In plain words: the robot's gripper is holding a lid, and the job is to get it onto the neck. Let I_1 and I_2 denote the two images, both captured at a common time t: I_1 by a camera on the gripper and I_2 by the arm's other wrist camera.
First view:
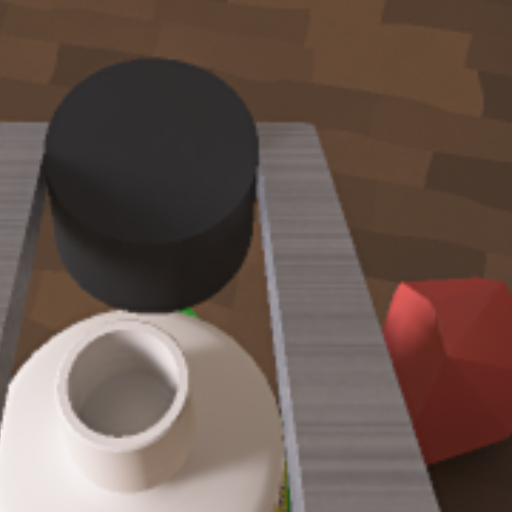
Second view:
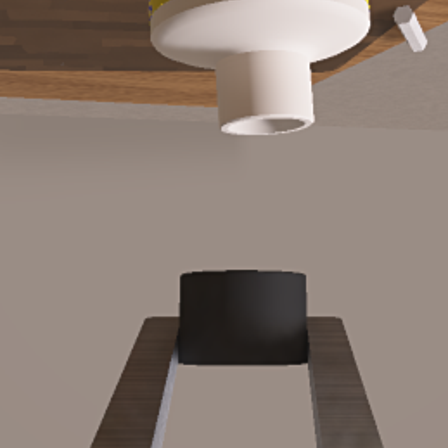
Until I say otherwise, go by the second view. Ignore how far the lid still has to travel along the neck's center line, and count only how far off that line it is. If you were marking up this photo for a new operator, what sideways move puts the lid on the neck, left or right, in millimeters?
Right, 6 mm
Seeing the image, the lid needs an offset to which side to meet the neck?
The right
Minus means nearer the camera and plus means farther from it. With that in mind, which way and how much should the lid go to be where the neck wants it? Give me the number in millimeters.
-6 mm
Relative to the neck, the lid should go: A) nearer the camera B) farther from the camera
A
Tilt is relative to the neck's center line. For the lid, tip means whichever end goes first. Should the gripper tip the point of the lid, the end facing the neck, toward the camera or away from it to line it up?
Toward the camera
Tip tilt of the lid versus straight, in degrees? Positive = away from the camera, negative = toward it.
+4°
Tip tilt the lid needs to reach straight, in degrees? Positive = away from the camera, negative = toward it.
-4°
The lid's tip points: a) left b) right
b
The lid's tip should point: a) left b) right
a
